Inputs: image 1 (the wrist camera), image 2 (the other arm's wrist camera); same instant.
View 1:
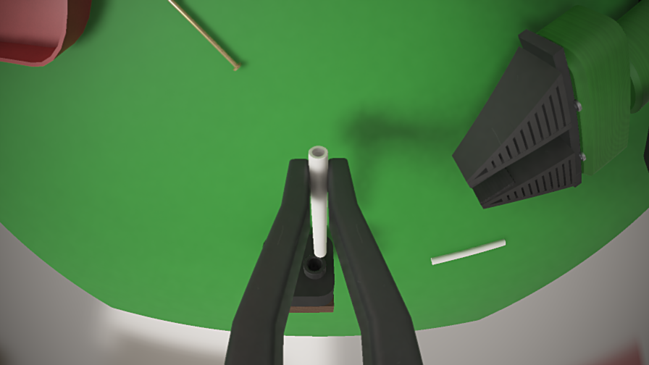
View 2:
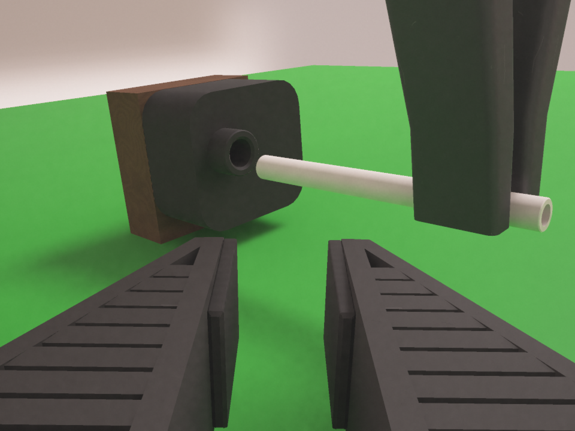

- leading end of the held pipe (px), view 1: (320, 251)
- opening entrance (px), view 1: (314, 264)
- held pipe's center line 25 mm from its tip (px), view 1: (319, 233)
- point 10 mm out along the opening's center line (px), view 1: (314, 258)
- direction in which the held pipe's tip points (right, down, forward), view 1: [0.00, 0.64, 0.77]
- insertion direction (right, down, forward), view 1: [0.00, 0.64, 0.77]
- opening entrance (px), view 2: (242, 153)
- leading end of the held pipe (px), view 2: (264, 167)
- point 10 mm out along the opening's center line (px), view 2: (261, 156)
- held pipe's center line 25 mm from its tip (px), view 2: (322, 176)
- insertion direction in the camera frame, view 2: [-0.72, -0.18, 0.67]
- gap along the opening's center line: 15.7 mm
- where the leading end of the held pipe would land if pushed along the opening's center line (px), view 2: (233, 161)
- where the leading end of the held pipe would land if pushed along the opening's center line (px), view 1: (320, 261)
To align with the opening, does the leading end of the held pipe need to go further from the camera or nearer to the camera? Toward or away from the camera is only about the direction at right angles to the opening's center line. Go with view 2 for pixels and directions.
further
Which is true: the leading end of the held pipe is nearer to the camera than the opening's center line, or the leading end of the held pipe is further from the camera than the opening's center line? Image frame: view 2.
nearer
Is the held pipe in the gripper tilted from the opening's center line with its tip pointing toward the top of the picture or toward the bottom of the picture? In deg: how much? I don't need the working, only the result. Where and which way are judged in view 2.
0 deg
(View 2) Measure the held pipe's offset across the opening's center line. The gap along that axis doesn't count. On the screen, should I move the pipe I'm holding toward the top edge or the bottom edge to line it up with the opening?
top
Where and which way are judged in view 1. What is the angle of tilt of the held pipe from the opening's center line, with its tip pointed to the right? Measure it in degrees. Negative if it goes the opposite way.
0
